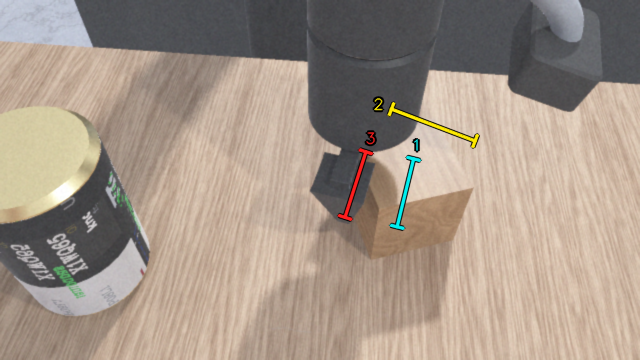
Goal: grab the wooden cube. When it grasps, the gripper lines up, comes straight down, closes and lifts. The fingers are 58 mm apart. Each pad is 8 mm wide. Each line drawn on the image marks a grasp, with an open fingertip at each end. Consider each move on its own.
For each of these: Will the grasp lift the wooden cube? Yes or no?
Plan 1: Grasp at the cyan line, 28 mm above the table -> No
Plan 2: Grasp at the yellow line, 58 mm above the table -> No
